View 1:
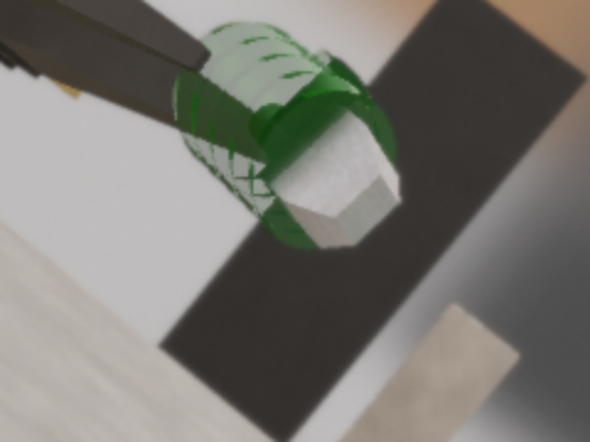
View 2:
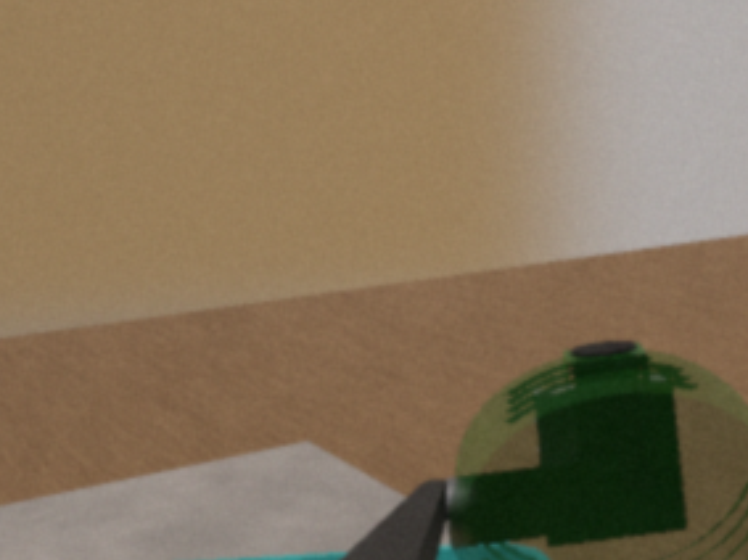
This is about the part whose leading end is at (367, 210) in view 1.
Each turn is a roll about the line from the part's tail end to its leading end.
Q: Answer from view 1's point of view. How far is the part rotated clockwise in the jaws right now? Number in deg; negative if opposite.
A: 6
